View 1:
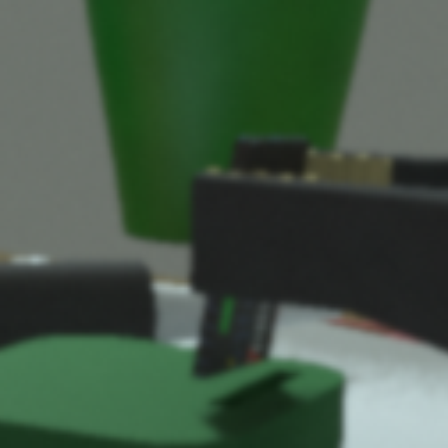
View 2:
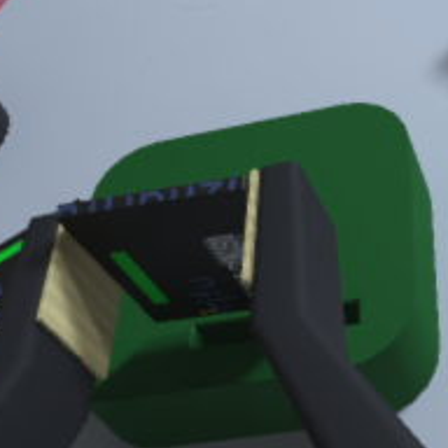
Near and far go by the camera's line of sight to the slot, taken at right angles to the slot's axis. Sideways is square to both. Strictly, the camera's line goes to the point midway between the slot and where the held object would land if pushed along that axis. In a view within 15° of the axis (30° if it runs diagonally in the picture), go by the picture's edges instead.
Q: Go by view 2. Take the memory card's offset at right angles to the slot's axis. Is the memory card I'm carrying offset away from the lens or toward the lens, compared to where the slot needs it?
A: It's offset away from the lens.

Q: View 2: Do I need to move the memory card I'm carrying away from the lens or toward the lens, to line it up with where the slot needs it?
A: I need to move it toward the lens.

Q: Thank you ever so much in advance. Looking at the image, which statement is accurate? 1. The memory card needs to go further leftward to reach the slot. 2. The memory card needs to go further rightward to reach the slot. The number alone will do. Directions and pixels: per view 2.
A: 2

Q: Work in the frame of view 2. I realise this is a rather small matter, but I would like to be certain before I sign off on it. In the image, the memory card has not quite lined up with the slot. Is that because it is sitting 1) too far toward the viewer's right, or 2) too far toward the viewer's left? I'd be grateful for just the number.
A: 2

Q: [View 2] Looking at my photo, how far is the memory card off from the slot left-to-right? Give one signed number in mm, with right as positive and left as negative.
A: -3.3 mm

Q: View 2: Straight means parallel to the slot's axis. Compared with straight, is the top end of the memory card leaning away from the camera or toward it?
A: Toward

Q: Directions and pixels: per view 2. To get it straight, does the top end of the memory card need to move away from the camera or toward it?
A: Away

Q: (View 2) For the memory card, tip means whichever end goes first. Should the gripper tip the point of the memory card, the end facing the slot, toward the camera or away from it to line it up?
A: Toward the camera
